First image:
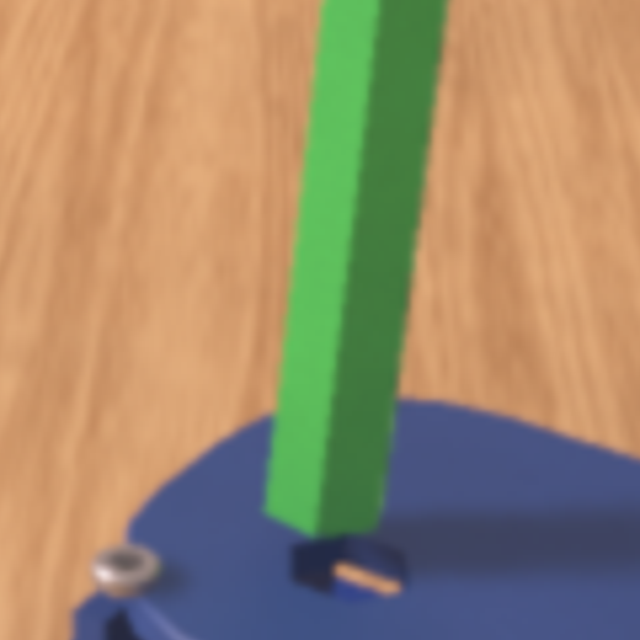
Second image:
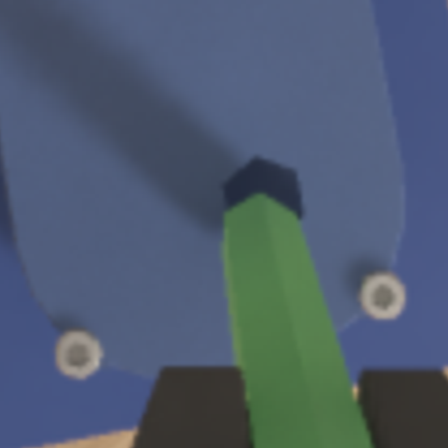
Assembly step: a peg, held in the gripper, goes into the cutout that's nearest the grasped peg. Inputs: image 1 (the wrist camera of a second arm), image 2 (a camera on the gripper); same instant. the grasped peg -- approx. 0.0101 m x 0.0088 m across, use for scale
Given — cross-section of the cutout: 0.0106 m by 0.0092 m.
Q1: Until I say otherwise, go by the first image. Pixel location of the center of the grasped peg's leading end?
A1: (325, 506)

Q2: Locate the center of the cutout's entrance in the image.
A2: (348, 566)

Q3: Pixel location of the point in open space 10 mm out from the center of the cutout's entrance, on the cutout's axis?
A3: (360, 457)

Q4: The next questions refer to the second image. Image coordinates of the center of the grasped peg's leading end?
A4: (259, 236)

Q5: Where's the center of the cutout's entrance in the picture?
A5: (263, 199)

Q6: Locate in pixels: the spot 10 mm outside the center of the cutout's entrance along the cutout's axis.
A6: (271, 218)

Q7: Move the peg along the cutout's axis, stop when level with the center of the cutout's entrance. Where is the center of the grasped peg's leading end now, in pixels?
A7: (257, 229)

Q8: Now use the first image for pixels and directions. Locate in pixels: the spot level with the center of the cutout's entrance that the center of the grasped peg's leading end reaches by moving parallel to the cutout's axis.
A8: (321, 546)

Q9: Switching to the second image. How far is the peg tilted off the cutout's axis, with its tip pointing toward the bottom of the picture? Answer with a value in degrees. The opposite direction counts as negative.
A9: 0

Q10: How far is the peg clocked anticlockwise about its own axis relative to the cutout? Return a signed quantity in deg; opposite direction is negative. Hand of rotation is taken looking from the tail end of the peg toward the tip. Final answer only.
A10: -11

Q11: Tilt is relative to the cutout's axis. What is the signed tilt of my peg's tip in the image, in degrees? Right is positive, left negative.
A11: 2°

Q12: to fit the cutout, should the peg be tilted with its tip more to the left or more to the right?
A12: left

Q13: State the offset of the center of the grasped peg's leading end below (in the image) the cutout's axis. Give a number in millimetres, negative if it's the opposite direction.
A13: 3.4

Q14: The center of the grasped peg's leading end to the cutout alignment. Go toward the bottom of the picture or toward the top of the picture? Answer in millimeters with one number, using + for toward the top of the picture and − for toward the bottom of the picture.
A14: 3.4
